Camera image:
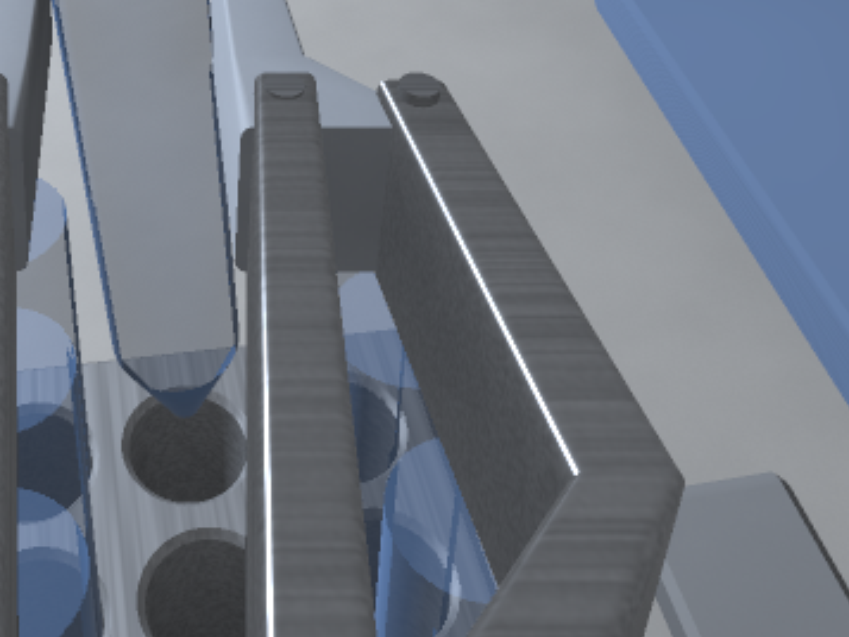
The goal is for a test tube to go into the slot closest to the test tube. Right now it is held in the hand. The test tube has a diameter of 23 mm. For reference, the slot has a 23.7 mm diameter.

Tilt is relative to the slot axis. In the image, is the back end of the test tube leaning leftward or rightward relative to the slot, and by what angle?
Leftward, 3°
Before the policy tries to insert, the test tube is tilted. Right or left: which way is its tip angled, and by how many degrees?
Right, 3 degrees
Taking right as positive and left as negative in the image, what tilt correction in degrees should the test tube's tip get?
-3°
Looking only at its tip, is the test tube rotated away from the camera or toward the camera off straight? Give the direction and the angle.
Away from the camera, 4°
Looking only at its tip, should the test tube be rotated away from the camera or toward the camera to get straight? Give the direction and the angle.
Toward the camera, 4°
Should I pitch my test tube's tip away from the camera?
No.
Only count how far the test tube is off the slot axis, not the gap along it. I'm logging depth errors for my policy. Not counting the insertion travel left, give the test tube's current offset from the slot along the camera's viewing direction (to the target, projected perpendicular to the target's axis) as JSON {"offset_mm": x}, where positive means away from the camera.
{"offset_mm": -5.4}
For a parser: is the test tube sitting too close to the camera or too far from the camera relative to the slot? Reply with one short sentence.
It is too close to the camera.
